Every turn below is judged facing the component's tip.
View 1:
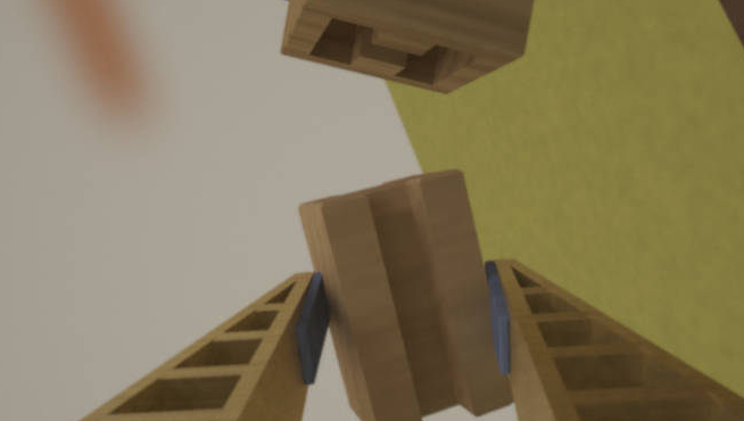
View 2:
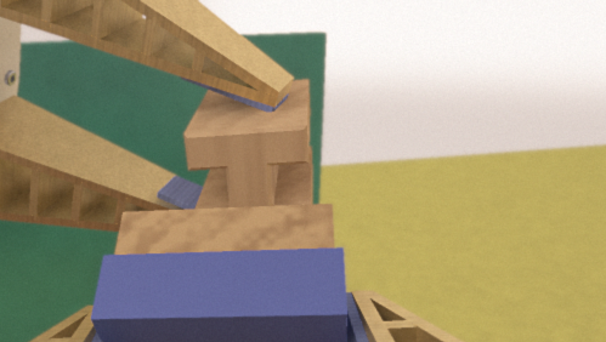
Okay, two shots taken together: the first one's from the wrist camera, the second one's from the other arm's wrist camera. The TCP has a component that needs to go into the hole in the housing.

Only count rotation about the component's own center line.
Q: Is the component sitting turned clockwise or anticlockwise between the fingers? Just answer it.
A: Anticlockwise
